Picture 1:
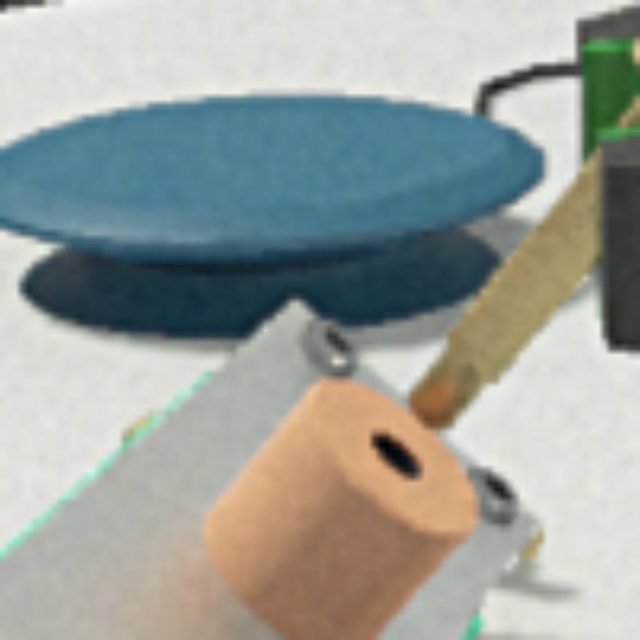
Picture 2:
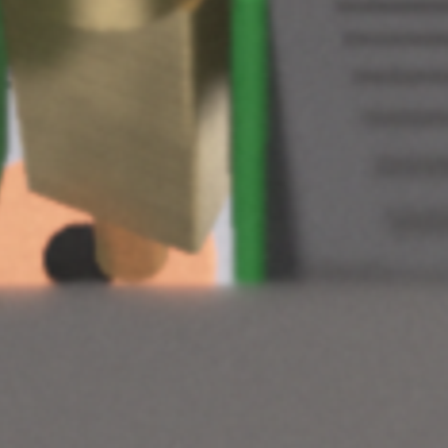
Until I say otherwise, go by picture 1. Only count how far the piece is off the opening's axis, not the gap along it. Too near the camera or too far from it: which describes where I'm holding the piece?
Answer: Too far from it.
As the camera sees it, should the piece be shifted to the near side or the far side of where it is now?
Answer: the near side
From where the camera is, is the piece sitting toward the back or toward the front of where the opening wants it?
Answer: back
